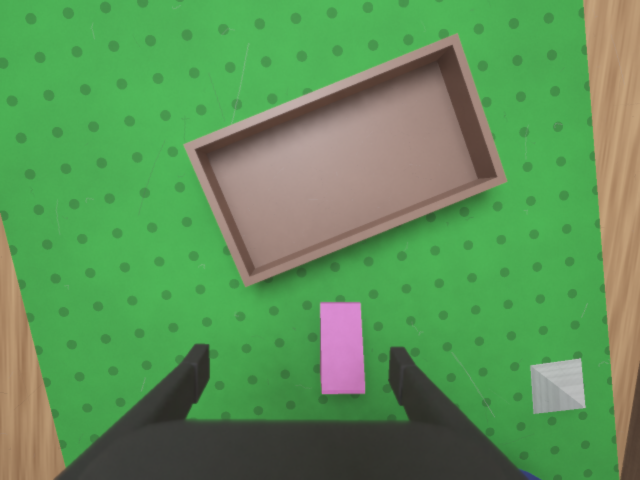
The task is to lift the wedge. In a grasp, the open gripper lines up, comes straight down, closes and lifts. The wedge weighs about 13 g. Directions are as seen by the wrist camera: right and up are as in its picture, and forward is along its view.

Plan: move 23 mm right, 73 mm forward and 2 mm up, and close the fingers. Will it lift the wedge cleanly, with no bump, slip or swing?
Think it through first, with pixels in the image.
Open fingertips: [287, 318] and [407, 320]
Their height above the table: 5 mm
Way in: clear.
The fingers overlap it by 6 mm from their tips.
Width at the pads: 22 mm
Once gripped, the pads press on it head-on.
Weight: about 13 g
Center of mass: [340, 352], 17 mm horizontally from the middle of where it's gripped
The pads can hold that.
Answer: Yes

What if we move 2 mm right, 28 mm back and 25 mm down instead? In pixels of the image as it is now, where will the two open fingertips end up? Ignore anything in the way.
[190, 472] and [409, 472]

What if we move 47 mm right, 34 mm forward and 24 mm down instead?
[331, 390] and [475, 392]

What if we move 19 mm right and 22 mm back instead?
[249, 382] and [456, 384]

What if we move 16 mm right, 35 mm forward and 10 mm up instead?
[265, 317] and [410, 320]
